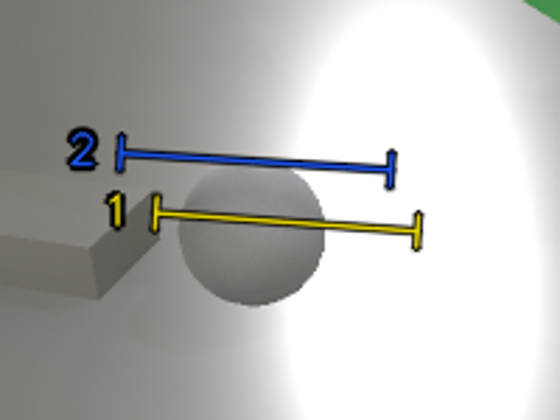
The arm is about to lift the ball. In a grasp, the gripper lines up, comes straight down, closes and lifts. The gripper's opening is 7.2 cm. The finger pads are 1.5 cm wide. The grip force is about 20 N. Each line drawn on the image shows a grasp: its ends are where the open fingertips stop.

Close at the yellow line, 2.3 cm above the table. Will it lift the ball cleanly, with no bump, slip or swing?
Yes.
